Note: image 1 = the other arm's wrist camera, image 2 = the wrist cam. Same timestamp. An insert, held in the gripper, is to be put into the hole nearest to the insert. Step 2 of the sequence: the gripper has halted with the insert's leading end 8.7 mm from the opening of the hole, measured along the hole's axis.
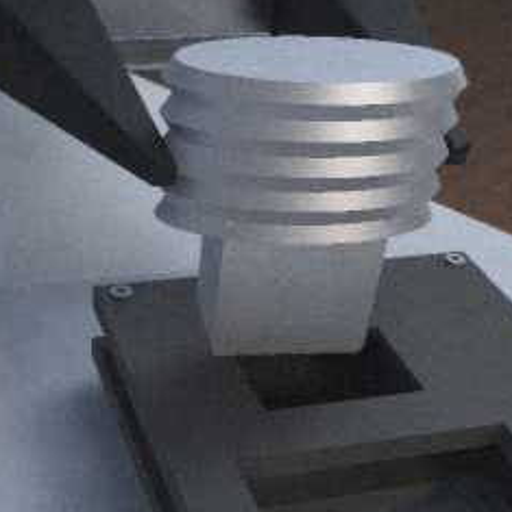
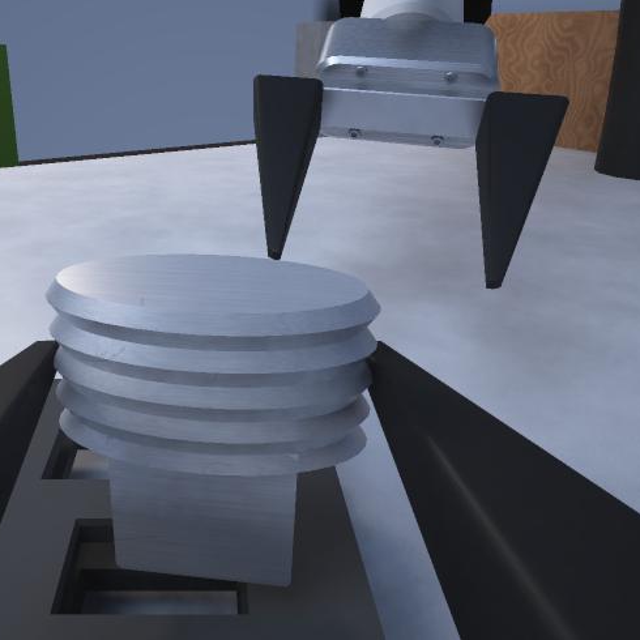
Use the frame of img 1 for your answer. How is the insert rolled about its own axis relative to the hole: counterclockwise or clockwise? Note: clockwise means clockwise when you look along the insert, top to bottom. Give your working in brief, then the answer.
Across its bottom, its midline runs from (207, 330) to (345, 327)
Matched to the hole, that would run from (209, 336) to (341, 322)
So it's rolled about 8° clockwise
Final answer: Clockwise
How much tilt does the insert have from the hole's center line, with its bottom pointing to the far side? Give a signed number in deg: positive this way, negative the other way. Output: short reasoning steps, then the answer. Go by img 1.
If it were straight, the insert would be seen about 58° from end-on
It's seen about 59° from end-on
Its top leans 59 - 58 = 1° to the far side, so its bottom points to the near side
Final answer: -1
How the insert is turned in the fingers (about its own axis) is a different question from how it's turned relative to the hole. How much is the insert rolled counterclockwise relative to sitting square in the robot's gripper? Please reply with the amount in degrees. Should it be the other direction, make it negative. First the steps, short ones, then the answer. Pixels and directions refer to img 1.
Across its bottom, its midline runs from (207, 330) to (345, 327)
Square in the fingers, that would run from (209, 336) to (341, 322)
So it's rolled about 8° clockwise
Final answer: -8
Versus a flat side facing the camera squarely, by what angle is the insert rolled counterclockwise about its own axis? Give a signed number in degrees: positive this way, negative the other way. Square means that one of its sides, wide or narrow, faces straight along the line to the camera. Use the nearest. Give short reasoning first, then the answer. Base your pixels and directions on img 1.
Across its bottom, its midline runs from (207, 330) to (345, 327)
Square to the camera, that would run from (206, 319) to (347, 338)
So it's rolled about 17° counterclockwise
Final answer: 17
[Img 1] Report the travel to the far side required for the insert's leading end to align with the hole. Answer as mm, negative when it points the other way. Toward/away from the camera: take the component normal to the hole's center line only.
2.4
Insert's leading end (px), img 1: (276, 328)
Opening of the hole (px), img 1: (323, 366)
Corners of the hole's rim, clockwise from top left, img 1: (231, 344), (374, 328), (419, 388), (267, 407)
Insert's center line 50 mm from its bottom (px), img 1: (316, 75)
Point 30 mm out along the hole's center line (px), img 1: (351, 236)
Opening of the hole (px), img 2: (154, 562)
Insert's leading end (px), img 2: (209, 538)
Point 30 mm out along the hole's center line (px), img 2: (149, 434)
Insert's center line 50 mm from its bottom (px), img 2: (208, 296)
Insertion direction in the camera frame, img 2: [0.00, 0.93, 0.36]
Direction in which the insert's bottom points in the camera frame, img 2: [0.00, 0.92, 0.39]
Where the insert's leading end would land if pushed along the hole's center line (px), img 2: (209, 573)
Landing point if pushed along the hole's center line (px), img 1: (270, 364)
